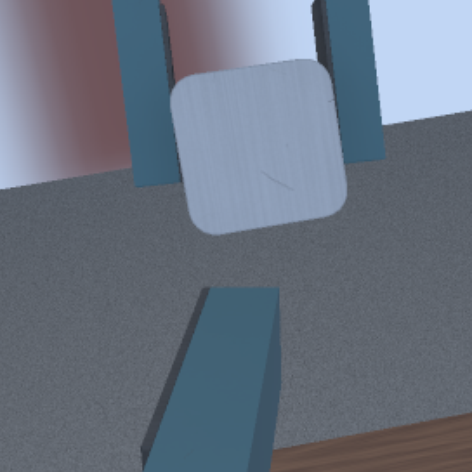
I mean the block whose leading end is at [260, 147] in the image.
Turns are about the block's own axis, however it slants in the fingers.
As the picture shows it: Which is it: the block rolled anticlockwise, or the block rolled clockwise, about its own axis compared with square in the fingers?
Anticlockwise
